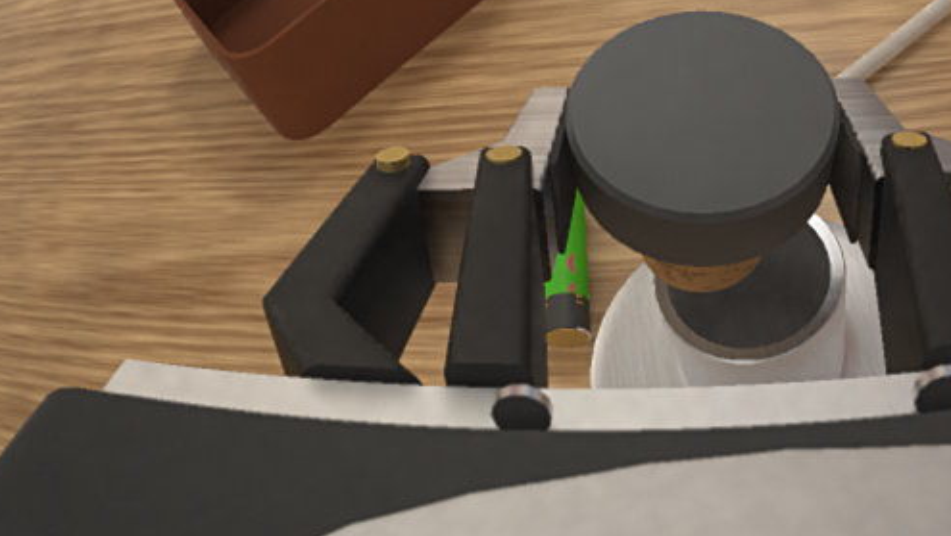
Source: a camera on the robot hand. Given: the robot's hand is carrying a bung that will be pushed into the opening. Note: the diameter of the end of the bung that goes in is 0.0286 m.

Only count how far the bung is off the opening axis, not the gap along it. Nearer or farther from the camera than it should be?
farther
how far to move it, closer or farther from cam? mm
closer, 7.5 mm
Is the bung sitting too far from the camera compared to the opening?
Yes
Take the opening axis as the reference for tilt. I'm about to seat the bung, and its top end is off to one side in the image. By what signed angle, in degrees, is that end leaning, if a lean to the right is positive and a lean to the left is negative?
7.8°
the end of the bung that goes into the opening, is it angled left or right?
left
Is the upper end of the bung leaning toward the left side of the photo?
No
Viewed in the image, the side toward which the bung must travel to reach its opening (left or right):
Right
